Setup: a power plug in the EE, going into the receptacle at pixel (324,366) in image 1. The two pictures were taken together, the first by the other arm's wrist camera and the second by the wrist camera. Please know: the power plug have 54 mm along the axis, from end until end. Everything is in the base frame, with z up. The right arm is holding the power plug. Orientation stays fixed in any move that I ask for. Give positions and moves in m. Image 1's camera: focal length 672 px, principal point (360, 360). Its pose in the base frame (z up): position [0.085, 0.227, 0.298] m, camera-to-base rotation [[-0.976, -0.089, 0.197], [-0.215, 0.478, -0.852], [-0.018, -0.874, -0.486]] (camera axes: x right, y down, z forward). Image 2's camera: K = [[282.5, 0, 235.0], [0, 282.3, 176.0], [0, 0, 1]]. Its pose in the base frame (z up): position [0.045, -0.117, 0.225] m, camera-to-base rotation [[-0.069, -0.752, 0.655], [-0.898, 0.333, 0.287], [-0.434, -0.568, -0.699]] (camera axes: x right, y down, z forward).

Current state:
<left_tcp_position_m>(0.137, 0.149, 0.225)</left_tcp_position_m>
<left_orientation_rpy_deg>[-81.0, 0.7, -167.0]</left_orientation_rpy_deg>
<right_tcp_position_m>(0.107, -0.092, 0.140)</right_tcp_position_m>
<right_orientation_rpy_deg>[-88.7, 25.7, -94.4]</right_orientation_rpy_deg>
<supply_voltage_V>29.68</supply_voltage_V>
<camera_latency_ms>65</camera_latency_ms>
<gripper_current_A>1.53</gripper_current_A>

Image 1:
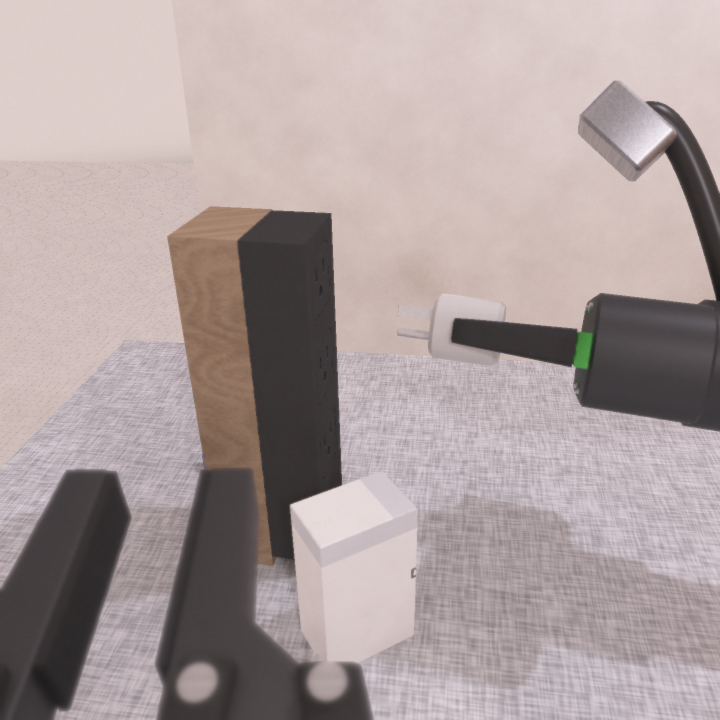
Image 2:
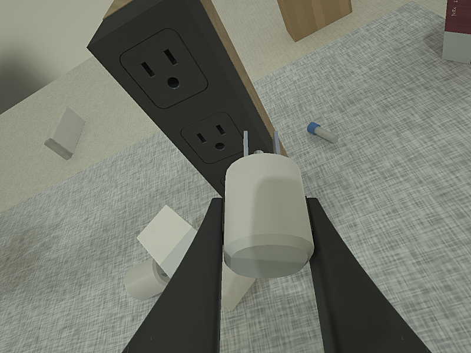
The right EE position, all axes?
(0.107, -0.092, 0.140)

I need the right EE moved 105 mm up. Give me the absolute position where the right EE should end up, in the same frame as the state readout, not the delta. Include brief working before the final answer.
Now at (0.107, -0.092, 0.140)
Move by (0.000, 0.000, 0.105)
x: 0.107 + 0.000 = 0.107
y: -0.092 + 0.000 = -0.092
z: 0.140 + 0.105 = 0.245
=> (0.107, -0.092, 0.245)
